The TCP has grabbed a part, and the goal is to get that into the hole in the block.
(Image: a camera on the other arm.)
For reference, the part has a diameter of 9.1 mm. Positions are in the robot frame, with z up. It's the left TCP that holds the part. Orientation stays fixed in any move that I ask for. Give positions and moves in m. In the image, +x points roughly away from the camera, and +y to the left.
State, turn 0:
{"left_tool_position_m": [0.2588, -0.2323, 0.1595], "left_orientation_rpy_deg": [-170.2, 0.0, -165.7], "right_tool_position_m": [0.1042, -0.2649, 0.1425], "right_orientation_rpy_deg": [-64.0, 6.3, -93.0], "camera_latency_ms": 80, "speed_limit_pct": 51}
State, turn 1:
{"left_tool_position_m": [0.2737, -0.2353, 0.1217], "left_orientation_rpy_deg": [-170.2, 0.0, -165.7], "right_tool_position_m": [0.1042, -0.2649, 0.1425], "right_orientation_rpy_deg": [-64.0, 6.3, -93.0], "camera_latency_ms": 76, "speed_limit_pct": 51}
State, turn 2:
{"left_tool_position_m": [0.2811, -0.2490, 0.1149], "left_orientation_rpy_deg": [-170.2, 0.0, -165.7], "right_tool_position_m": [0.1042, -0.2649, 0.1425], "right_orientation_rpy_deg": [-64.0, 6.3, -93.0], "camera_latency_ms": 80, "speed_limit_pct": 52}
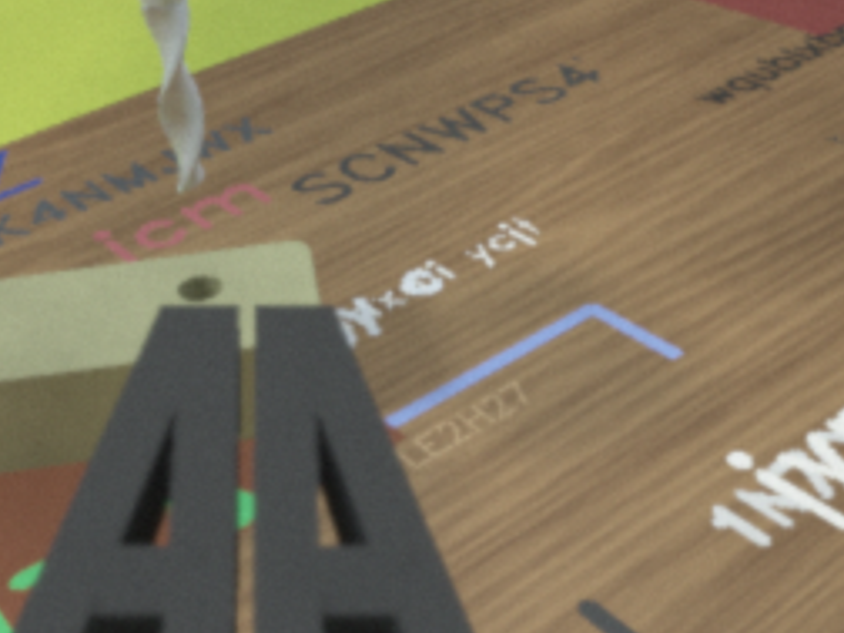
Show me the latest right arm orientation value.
[-64.0, 6.3, -93.0]
